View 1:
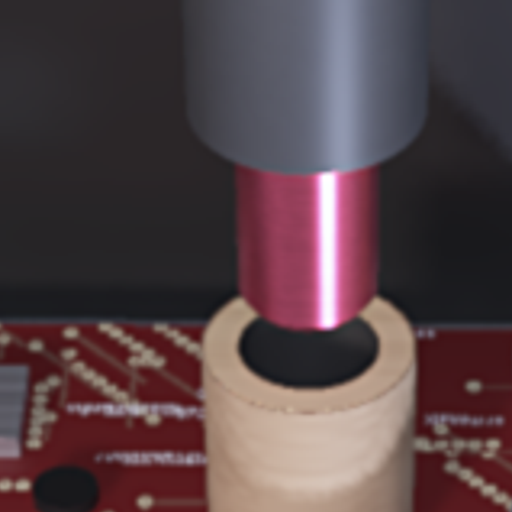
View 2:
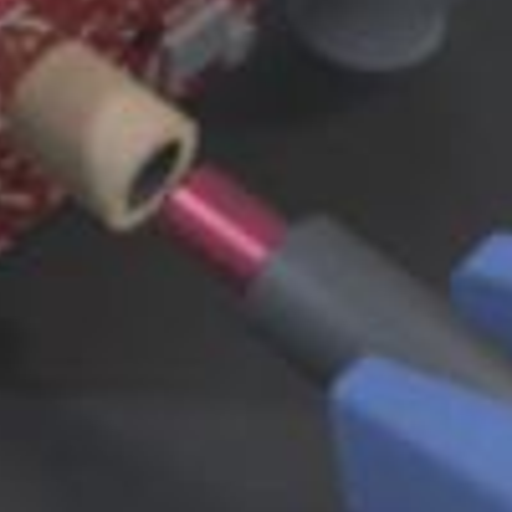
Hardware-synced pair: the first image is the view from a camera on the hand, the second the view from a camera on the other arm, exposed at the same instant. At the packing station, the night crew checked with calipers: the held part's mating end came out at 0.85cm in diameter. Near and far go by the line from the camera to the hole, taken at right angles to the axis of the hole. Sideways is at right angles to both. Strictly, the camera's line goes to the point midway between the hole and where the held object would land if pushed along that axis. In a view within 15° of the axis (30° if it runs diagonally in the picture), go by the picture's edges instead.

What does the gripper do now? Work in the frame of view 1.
It's lined up and straight, so guide it straight in.
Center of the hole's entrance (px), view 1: (308, 346)
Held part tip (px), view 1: (308, 301)
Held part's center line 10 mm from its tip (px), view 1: (307, 163)
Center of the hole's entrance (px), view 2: (153, 175)
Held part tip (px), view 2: (178, 194)
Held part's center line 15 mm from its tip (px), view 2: (293, 278)
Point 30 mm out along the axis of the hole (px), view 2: (385, 347)
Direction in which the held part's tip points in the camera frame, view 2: [-0.72, -0.51, 0.47]
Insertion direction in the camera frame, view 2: [-0.73, -0.51, 0.46]
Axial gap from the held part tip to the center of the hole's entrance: 3.4 mm
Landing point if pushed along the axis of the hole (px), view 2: (153, 175)
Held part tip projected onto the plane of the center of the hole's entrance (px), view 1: (308, 346)
